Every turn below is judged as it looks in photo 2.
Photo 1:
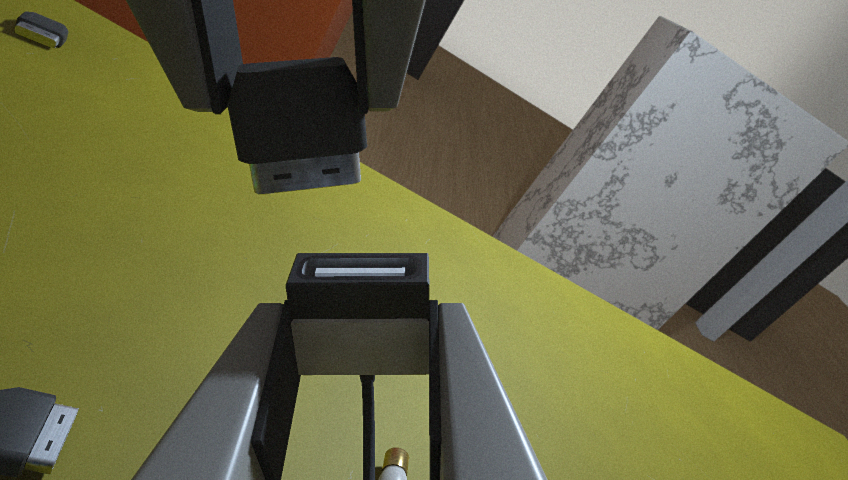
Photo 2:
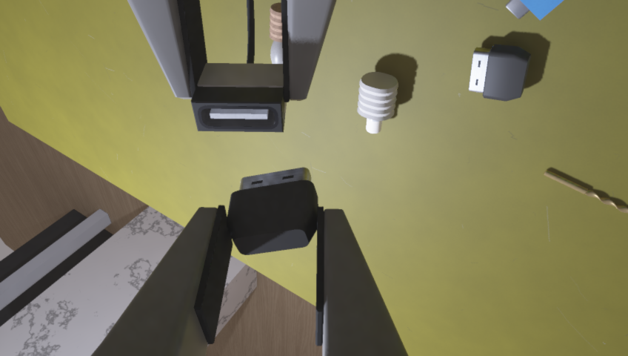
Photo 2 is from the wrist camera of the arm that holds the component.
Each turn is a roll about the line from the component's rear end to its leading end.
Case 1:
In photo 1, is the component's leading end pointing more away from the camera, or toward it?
Away
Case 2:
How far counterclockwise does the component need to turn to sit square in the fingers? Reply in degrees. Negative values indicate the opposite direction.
-13
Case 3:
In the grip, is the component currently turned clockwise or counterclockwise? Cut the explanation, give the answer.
Counterclockwise
